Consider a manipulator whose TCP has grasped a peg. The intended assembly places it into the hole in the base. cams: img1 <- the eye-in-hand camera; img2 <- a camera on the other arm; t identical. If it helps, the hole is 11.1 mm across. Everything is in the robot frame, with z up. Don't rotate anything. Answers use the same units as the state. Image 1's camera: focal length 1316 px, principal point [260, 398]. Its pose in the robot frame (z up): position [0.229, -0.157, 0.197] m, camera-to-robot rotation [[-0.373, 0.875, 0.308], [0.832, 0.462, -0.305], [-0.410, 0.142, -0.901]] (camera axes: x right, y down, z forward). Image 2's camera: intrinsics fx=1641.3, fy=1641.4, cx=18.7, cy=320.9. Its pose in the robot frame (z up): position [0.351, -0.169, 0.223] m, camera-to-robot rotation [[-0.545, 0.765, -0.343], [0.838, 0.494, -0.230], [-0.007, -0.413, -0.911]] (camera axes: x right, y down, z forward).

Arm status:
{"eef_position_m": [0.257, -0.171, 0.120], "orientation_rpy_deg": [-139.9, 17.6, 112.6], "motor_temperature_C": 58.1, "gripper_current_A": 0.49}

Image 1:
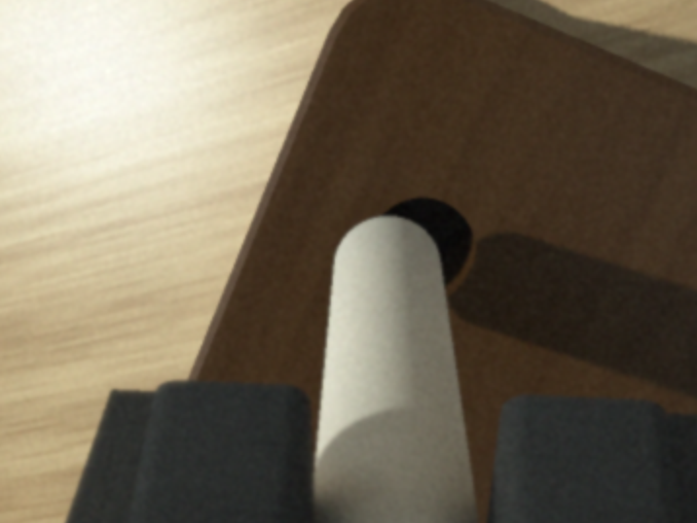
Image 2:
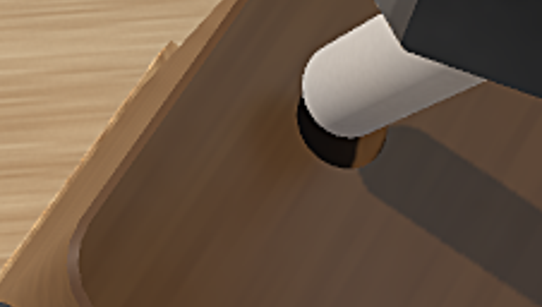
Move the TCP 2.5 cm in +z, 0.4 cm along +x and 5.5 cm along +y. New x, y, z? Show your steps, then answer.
Now at [0.257, -0.171, 0.120]
Move by [0.004, 0.055, 0.025]
x: 0.257 + 0.004 = 0.261
y: -0.171 + 0.055 = -0.116
z: 0.120 + 0.025 = 0.145
Answer: [0.261, -0.116, 0.145]
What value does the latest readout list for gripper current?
0.49 A
